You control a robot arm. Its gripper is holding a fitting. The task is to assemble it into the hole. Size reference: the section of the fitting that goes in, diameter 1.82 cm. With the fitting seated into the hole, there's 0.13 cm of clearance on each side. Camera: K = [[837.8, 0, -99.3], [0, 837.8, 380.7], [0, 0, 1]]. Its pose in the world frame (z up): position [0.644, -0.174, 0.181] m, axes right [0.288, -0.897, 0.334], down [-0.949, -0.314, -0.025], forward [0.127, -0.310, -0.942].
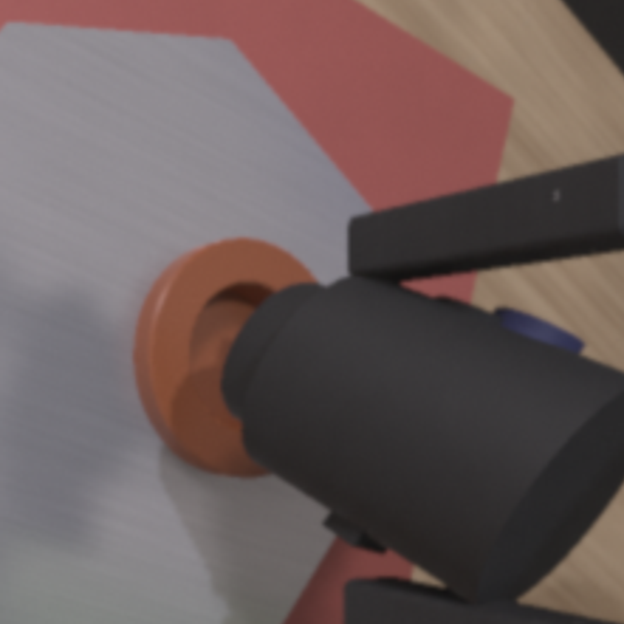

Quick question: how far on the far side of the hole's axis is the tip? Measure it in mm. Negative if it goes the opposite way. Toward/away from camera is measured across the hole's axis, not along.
-10.2
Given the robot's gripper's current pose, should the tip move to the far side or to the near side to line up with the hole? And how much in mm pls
10.2 mm to the far side
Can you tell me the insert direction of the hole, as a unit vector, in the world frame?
[0.00, 0.00, -1.00]
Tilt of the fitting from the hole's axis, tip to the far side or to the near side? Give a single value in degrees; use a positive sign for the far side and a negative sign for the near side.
-12
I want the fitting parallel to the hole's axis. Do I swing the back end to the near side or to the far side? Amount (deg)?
12° to the near side
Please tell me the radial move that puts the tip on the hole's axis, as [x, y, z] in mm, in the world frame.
[3.3, -9.7, 0.0]
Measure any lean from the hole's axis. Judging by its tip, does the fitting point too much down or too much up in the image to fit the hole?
up
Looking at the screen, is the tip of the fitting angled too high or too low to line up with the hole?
Too high
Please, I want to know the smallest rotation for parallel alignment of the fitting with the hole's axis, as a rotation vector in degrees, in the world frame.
[-21, 23, 0]
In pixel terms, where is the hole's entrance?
(252, 357)
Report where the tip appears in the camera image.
(274, 350)
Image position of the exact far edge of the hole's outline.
(309, 352)
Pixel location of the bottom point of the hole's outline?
(257, 431)
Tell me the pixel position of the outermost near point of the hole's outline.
(190, 361)
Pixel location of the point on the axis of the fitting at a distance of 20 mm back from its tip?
(438, 435)
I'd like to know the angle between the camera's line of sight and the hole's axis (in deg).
42
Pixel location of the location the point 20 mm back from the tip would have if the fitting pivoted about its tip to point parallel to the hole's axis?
(431, 338)
